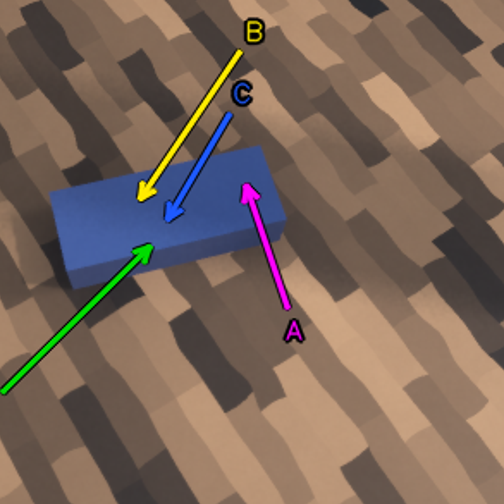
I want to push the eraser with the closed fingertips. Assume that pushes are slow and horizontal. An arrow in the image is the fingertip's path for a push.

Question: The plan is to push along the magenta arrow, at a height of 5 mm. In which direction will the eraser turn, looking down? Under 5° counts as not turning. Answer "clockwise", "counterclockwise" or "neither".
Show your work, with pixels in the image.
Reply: The push goes from (287, 307) to (246, 186).
In the image, it goes mostly up.
The center of mass is at (167, 217).
The push's line passes right of the center of mass.
Pushing up, right of the center of mass, turns it counterclockwise.
Answer: counterclockwise
